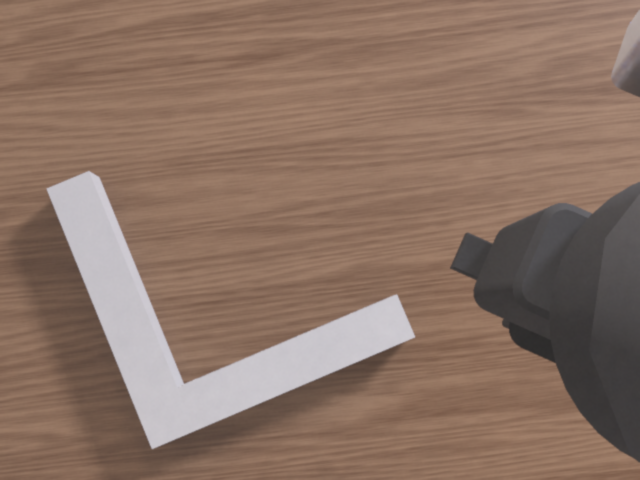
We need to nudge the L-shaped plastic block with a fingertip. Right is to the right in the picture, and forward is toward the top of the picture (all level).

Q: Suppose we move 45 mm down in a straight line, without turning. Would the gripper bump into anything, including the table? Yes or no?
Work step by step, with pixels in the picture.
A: Path of the gripper's tip: (526, 316) to (506, 315)
Height above the table: 80 mm to 34 mm
Nothing is in the way.
Answer: No
